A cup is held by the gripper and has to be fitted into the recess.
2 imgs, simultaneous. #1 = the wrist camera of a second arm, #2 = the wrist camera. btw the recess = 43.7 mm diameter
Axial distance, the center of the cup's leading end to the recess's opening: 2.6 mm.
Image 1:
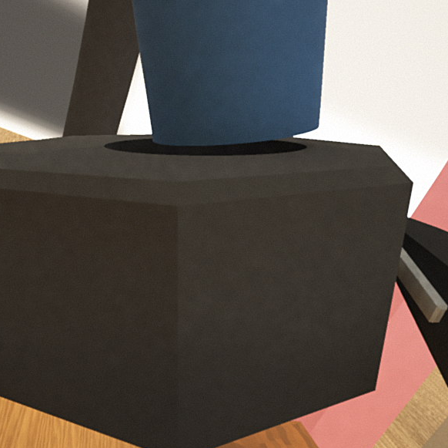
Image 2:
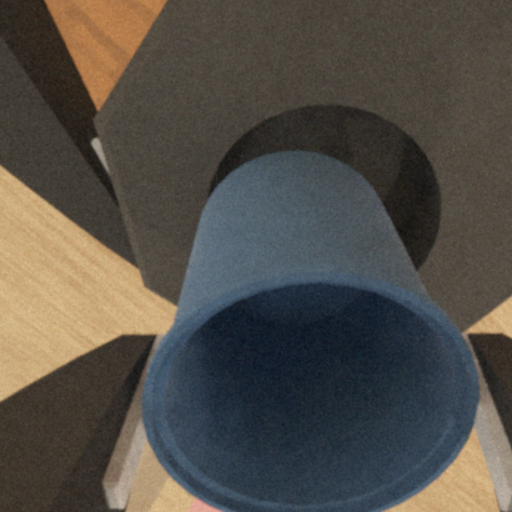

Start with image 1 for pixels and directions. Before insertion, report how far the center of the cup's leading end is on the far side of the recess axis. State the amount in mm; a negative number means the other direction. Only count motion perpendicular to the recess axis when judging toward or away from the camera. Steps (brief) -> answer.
Image 1: leading end at (233, 131), recess at (203, 144)
Image 2: leading end at (293, 245), recess at (322, 222)
Let g be the gap along the axis, d the offset away from image 1's camera, and s the offset to the right in image 1
s ≈ 6.4 mm
In image 1 it looks 2.7 mm out along the axis: 1.0 g + 0.09 d = 2.7
In image 2 it looks 4.0 mm out along the axis: 0.49 g + 0.83 d + 0.27 s = 4.0
Solving: g = 2.6 mm, d = 1.2 mm
Answer: +1.2

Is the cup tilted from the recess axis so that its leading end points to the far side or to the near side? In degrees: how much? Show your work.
Leading end at (233, 131)
20 mm back along its center line: (228, 30)
If it were straight, that would be at (237, 31)
The difference has a component of 1.1 px to the near side
At about 0.95 px/mm, that's 1.1 / 0.95 = 1.2 mm
Its tail end leans asin(1.2 / 20) = 3° that way, so its leading end points to the far side
Answer: 3 degrees to the far side

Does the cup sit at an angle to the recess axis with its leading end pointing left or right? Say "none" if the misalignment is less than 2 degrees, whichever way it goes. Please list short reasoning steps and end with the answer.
Leading end at (233, 131)
20 mm back along its center line: (228, 30)
If it were straight, that would be at (237, 31)
The difference has a component of 8.8 px left
At about 4.95 px/mm, that's 8.8 / 4.95 = 1.8 mm
Its tail end leans asin(1.8 / 20) = 5° that way, so its leading end points right
Answer: Right
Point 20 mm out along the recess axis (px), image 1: (205, 45)
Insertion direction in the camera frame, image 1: [0.00, 0.95, 0.30]
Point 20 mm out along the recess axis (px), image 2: (325, 284)
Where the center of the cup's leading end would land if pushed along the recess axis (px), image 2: (293, 238)
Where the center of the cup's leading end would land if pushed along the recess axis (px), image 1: (232, 144)
